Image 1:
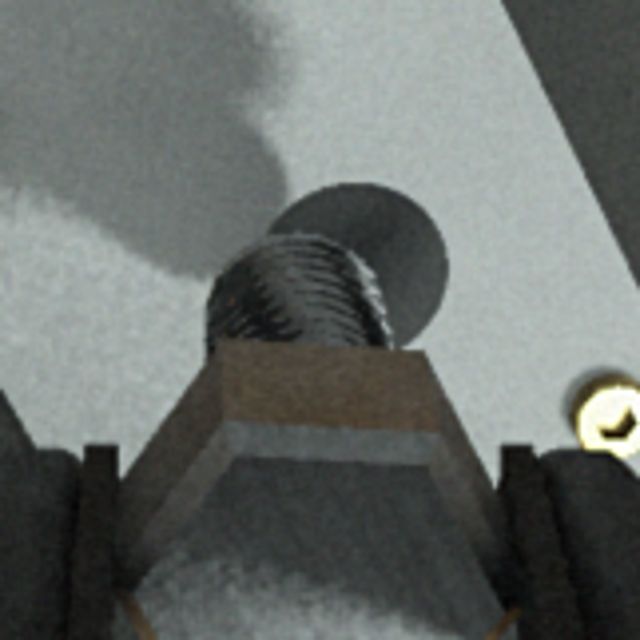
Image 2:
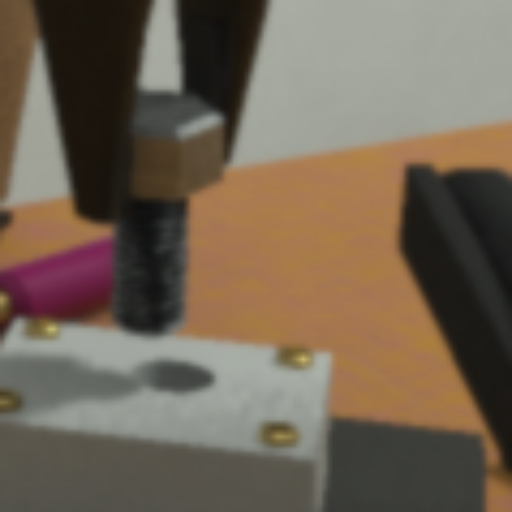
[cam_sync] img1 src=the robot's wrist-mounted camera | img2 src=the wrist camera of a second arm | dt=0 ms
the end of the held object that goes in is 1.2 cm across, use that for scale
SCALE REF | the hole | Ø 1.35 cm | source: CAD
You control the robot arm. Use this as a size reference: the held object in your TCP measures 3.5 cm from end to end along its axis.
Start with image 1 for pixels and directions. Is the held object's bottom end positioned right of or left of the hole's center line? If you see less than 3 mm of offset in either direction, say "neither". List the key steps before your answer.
Tip at (294,314), hole at (352,274)
Gap along the axis ≈ 10.1 mm
Pushed straight in, it lands at (278,258)
Its miss has a component of 64.9 px left
Scale that way ≈ 14.6 px/mm
Offset = 64.9 / 14.6 = 4.4 mm
Answer: Left
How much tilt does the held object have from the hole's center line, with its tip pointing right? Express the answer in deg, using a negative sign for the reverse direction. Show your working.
Tip at (294,314)
30 mm back along its center line: (314,550)
If it were straight, that would be at (359,530)
The difference has a component of 48.8 px left
At about 19.04 px/mm, that's 48.8 / 19.04 = 2.6 mm
Its tail end leans asin(2.6 / 30) = 5° that way, so its tip points right
Answer: 5
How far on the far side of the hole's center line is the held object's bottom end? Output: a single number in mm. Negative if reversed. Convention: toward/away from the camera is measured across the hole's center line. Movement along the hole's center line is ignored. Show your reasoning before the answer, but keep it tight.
Image 1: tip at (294,314), hole at (352,274)
Image 2: tip at (148,321), hole at (172,376)
Let g be the gap along the axis, d the offset away from image 1's camera, and s the offset to the right in image 1
s ≈ -4.4 mm
In image 1 it looks 1.1 mm out along the axis: 0.39 g + 0.92 d + 0.03 s = 1.1
In image 2 it looks 8.0 mm out along the axis: 0.93 g - 0.1 d + 0.36 s = 8.0
Solving: g = 10.0 mm, d = -2.9 mm
Answer: -2.9
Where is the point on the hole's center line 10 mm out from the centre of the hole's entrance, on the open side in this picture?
(373,330)
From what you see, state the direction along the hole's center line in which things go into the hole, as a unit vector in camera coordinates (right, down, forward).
[-0.08, -0.31, 0.95]
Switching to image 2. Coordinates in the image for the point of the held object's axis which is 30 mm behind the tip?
(152,140)
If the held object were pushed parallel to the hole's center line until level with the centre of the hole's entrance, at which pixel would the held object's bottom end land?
(146,382)
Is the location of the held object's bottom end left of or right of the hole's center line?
Left
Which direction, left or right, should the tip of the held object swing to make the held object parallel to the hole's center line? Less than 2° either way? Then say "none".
none
